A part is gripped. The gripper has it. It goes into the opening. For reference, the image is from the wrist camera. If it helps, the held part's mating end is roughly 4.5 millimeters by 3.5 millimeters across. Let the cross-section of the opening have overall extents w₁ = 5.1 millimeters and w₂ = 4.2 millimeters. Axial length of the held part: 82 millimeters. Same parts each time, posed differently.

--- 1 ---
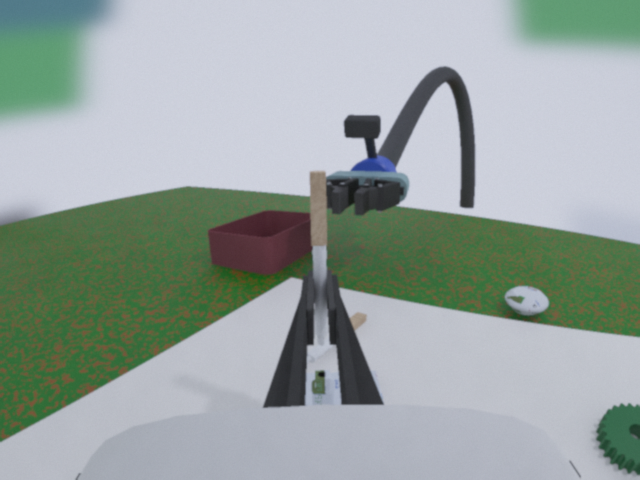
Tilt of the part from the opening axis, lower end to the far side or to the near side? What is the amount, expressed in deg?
0 deg
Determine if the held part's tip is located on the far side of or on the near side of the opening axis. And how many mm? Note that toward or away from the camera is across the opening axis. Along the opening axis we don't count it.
0.0 mm
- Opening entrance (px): (322, 374)
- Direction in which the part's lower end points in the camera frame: [0.02, 0.96, 0.28]

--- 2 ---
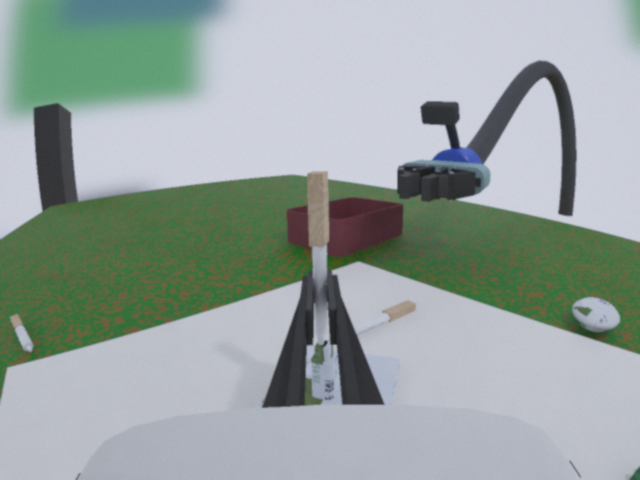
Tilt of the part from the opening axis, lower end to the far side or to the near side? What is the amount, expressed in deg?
2 deg to the far side
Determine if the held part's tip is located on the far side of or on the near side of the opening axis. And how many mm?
3.1 mm to the near side
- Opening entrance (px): (323, 343)
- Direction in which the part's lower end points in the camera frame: [0.02, 0.95, 0.30]

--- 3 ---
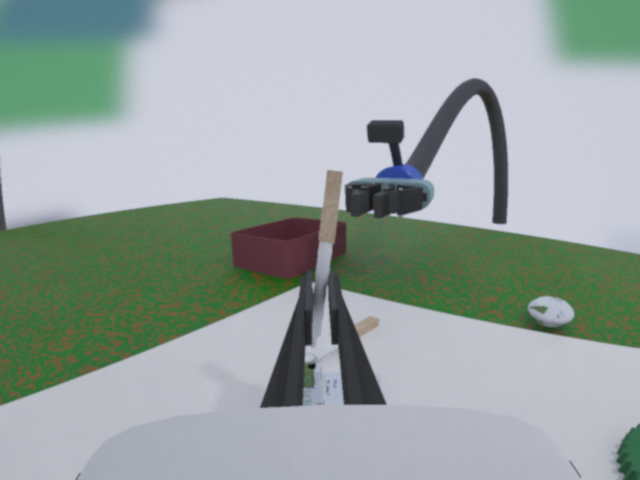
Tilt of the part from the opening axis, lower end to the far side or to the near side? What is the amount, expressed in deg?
3 deg to the near side
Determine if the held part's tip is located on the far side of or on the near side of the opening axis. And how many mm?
2.2 mm to the far side
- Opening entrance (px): (312, 366)
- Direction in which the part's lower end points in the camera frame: [-0.12, 0.98, 0.17]

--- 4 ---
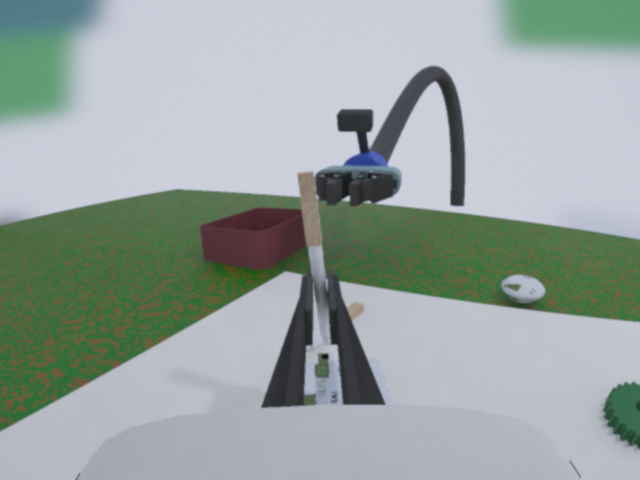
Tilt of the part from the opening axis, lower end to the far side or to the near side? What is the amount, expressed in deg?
0 deg
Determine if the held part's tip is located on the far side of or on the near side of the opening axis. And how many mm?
0.4 mm to the near side
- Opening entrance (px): (325, 356)
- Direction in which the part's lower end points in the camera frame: [0.12, 0.96, 0.27]

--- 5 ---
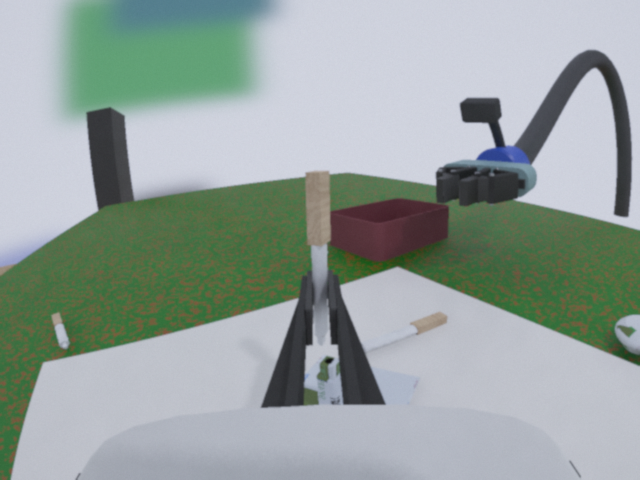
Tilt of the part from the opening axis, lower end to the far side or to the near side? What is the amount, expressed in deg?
0 deg
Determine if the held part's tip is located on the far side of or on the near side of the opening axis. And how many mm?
4.3 mm to the far side
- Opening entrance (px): (329, 361)
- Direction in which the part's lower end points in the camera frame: [0.02, 0.96, 0.28]

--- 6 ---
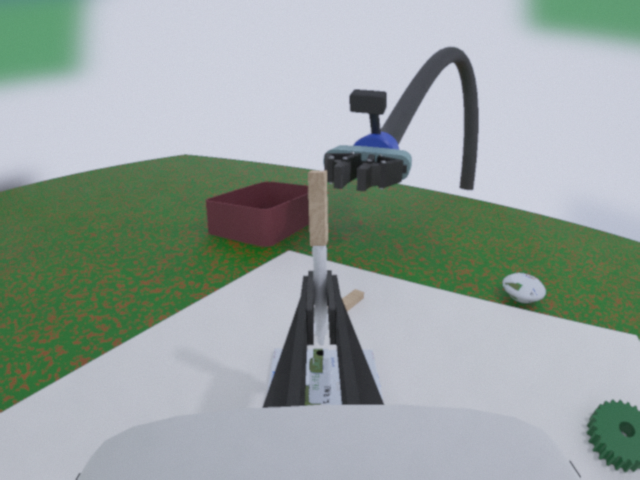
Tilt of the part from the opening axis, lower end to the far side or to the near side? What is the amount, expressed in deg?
5 deg to the near side
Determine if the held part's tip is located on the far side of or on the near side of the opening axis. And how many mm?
3.5 mm to the near side
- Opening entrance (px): (320, 352)
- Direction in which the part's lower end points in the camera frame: [0.02, 0.96, 0.28]

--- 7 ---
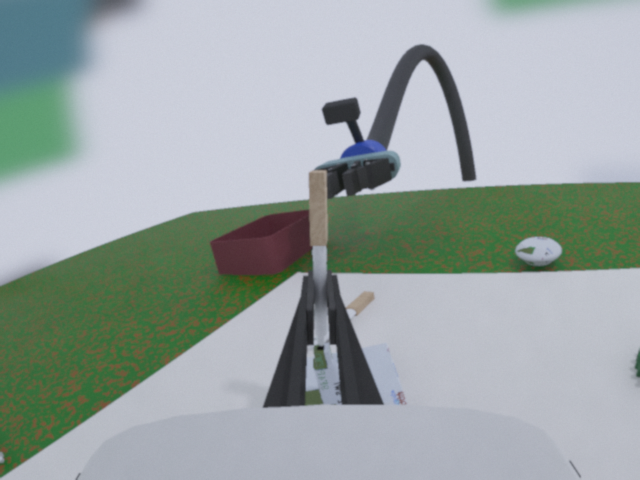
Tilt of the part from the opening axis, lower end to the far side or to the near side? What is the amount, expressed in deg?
3 deg to the far side
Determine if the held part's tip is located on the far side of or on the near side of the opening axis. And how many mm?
1.0 mm to the far side
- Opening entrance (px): (321, 347)
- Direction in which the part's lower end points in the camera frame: [0.02, 0.96, 0.28]

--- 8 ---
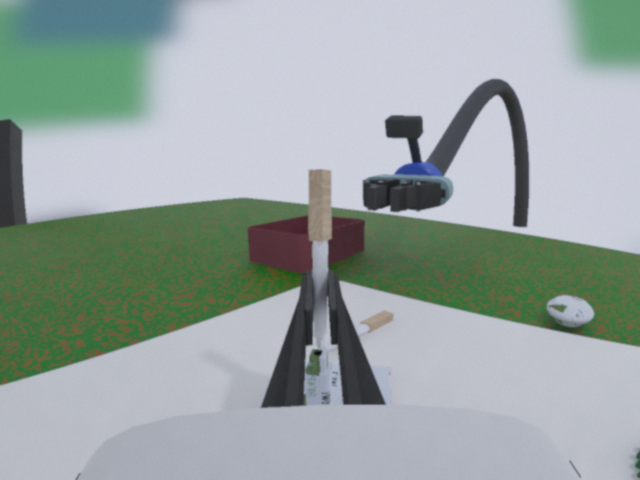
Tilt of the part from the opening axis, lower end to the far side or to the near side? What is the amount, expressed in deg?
4 deg to the near side
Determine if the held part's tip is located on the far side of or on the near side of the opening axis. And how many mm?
3.8 mm to the far side
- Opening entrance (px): (318, 353)
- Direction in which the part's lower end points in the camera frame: [0.00, 0.99, 0.14]
